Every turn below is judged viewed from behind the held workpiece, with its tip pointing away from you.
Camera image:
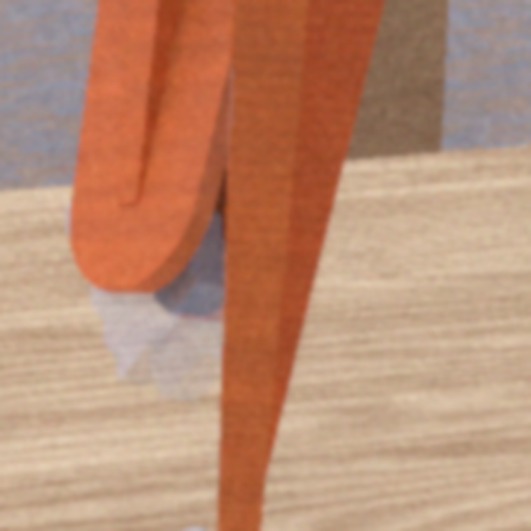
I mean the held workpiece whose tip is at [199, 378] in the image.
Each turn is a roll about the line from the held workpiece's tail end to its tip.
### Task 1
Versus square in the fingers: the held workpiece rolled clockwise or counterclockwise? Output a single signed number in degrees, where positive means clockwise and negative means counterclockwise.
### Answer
7.4
